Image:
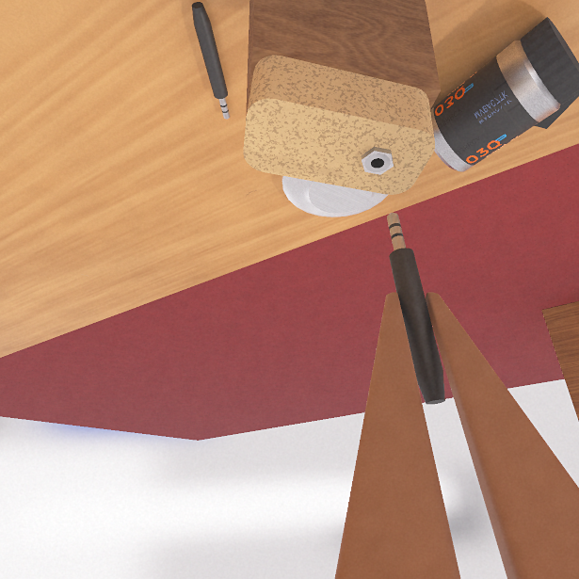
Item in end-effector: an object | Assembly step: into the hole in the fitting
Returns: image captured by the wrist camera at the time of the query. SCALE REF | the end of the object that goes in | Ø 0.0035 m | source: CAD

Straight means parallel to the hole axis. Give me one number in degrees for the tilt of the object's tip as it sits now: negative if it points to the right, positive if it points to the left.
+7°
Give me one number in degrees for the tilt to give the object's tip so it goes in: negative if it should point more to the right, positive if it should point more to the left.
-7°
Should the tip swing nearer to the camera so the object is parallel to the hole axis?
no
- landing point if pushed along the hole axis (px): (390, 184)
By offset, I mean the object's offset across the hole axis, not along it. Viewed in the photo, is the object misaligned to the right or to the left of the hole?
Right
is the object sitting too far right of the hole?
yes
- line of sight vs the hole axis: 45°
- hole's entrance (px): (377, 163)
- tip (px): (392, 215)
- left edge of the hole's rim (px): (370, 163)
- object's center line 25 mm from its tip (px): (409, 288)
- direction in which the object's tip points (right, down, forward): [-0.11, -0.88, 0.47]
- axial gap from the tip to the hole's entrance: 12.0 mm
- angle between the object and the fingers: 27°
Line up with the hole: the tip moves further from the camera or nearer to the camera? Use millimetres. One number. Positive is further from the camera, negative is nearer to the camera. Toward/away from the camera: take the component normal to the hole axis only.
-9.8
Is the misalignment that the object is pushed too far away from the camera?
Yes
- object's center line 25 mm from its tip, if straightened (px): (397, 288)
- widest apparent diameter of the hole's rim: 14 px
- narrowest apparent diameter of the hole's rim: 10 px
